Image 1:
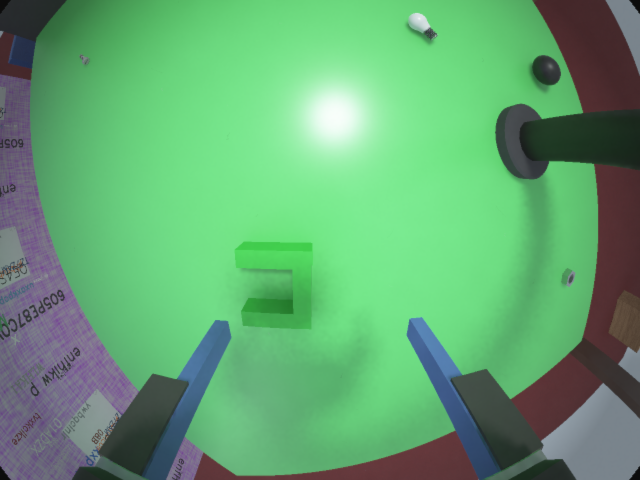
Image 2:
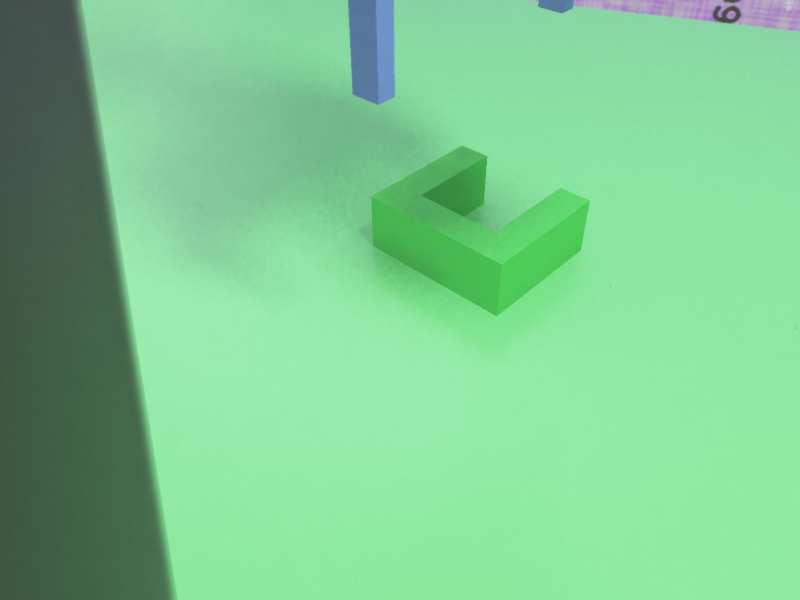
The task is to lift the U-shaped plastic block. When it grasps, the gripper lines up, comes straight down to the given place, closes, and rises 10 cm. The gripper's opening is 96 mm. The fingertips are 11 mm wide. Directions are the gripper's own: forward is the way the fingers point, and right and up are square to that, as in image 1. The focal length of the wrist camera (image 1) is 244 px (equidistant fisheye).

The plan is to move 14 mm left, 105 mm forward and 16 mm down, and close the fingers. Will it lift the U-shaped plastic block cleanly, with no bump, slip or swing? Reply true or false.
true

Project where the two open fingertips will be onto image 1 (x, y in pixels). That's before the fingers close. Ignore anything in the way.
(253, 281) and (354, 280)

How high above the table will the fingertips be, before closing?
15 mm
